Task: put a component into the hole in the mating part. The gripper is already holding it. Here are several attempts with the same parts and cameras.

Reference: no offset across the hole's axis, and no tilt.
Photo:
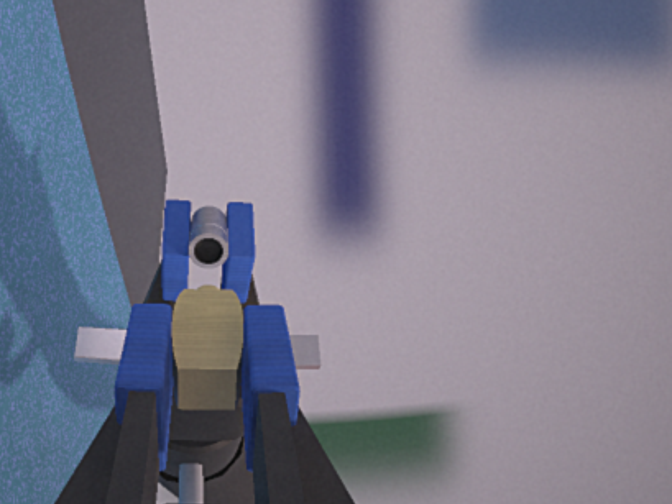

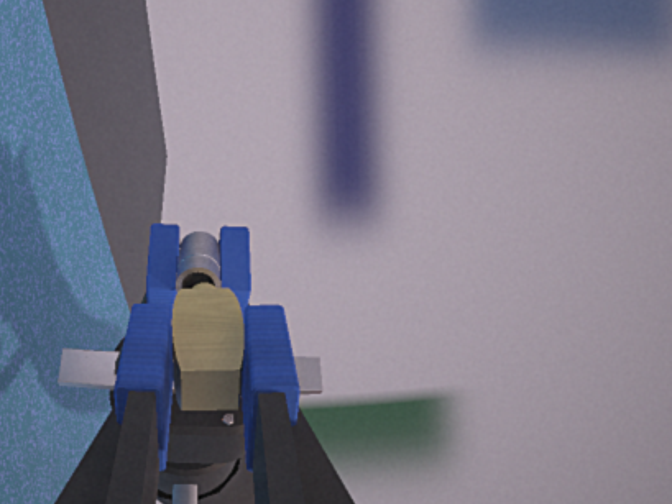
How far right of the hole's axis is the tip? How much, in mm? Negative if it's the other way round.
1.7
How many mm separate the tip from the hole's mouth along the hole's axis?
4.7 mm

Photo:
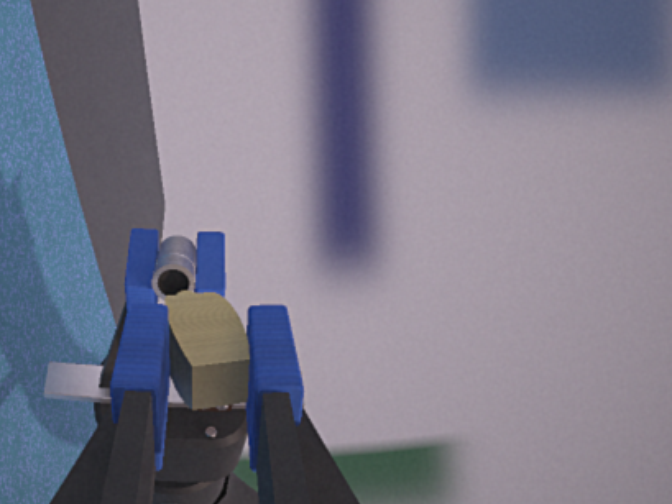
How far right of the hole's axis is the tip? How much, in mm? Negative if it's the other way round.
4.0
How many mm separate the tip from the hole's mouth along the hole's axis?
12.4 mm

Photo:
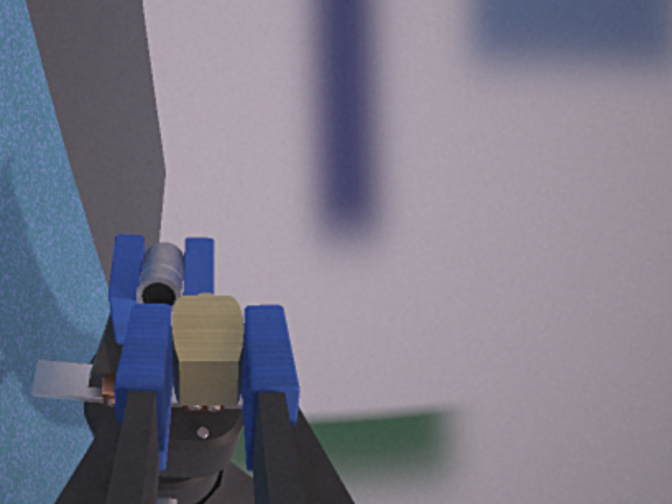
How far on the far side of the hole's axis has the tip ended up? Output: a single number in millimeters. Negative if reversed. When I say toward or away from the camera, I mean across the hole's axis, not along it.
0.2
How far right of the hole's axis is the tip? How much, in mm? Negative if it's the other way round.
13.5
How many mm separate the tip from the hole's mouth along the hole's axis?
2.0 mm

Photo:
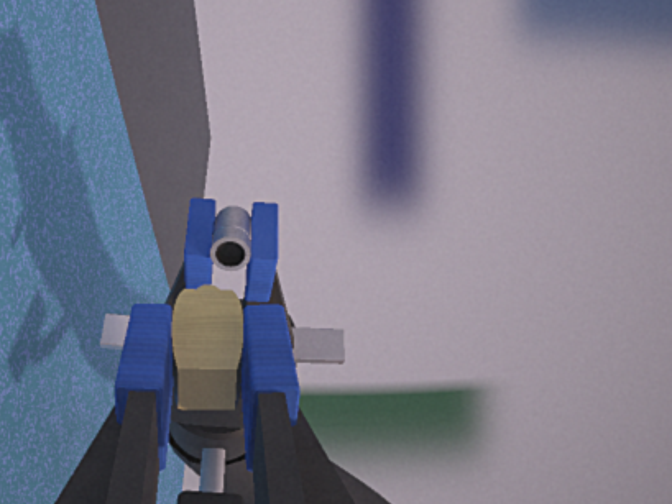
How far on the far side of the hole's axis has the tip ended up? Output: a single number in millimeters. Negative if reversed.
-1.7
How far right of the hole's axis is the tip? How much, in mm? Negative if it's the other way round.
-5.0
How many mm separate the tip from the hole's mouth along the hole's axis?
28.1 mm

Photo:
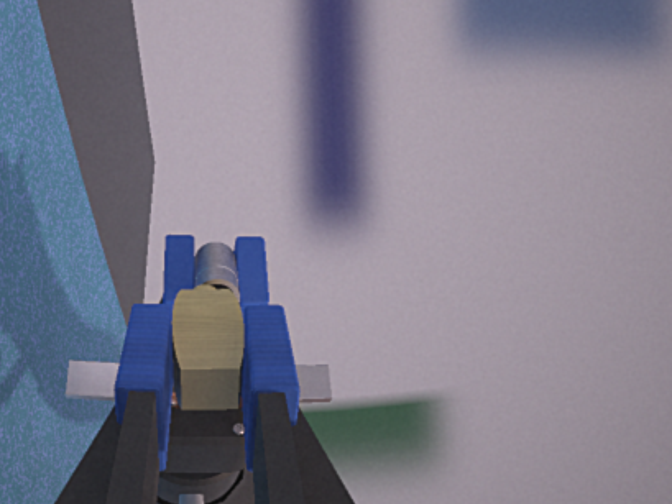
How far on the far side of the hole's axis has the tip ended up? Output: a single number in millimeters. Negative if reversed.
-1.5
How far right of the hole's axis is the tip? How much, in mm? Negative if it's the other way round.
-3.6
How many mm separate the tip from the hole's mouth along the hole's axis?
1.2 mm

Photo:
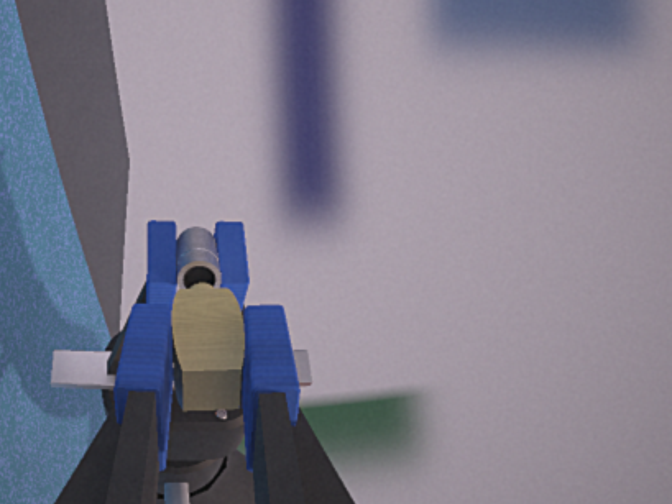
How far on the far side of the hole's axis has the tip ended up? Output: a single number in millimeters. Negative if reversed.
-0.1
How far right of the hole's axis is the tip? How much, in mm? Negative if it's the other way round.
0.3
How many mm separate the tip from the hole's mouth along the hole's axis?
8.9 mm
